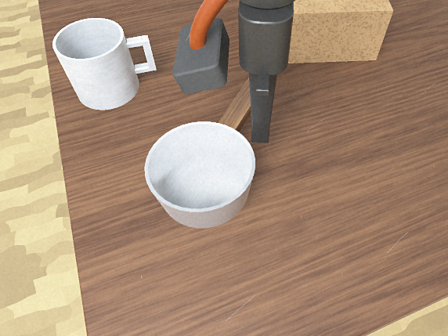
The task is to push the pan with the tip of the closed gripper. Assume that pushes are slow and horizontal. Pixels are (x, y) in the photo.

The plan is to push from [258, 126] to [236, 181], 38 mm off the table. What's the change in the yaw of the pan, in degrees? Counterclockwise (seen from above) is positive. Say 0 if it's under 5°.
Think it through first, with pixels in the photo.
In the photo, it goes mostly down.
The center of mass is at [206, 172]. Projected to the push's height, it's at [205, 163].
The push's line passes right of the center of mass.
Pushing down, right of the center of mass, turns it clockwise.
Answer: -38
